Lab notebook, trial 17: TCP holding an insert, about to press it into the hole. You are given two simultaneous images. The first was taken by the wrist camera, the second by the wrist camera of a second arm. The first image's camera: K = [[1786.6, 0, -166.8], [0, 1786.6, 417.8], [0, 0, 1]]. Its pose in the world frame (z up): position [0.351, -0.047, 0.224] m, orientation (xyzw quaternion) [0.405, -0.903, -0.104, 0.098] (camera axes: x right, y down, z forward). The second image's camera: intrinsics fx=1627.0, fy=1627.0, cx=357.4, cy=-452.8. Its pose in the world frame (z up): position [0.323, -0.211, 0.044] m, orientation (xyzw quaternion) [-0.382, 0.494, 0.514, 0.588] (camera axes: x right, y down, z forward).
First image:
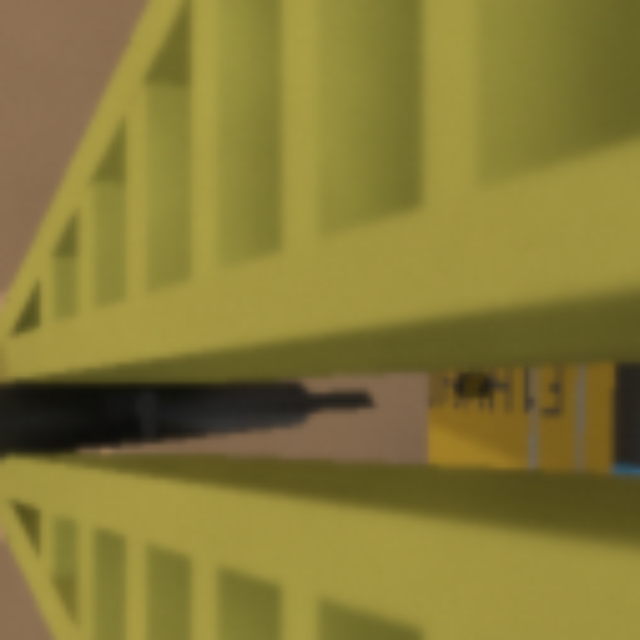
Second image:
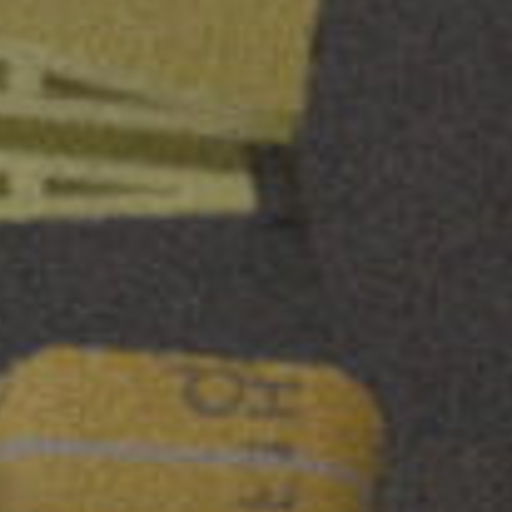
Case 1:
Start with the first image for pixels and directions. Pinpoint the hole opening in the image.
(473, 385)
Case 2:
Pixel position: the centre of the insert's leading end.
(354, 399)
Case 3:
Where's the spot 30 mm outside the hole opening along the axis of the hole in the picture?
(137, 384)
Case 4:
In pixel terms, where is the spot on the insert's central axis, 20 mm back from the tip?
(149, 412)
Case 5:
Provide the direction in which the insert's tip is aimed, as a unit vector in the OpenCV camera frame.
[0.92, -0.06, 0.38]
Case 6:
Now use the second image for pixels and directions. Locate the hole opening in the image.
(276, 404)
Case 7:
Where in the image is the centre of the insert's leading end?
(290, 293)
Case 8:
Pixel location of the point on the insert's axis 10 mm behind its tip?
(279, 196)
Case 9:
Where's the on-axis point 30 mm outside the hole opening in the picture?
(300, 99)
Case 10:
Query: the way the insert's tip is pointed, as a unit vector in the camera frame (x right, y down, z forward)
[0.14, 0.51, -0.85]
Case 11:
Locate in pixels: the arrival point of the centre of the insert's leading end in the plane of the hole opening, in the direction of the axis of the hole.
(281, 412)
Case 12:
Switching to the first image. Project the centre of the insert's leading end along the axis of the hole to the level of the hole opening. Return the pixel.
(469, 399)
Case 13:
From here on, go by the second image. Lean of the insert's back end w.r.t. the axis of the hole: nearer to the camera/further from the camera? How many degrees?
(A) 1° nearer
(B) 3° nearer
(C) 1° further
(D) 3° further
D
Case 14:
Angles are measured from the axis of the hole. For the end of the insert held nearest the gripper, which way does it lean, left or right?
left
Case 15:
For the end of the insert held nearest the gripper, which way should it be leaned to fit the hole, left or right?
right
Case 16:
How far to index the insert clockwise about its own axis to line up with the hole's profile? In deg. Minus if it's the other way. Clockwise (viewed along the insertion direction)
+2
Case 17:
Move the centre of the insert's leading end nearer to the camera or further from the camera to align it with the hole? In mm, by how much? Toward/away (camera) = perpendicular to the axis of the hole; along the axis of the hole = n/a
1.2 mm nearer
